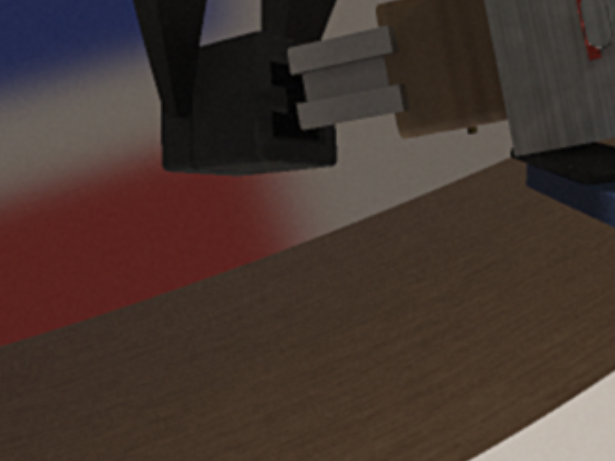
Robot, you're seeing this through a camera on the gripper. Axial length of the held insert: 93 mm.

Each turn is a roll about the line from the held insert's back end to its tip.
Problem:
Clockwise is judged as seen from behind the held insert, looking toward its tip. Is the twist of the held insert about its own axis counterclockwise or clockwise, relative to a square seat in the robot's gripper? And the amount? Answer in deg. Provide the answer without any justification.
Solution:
3° clockwise
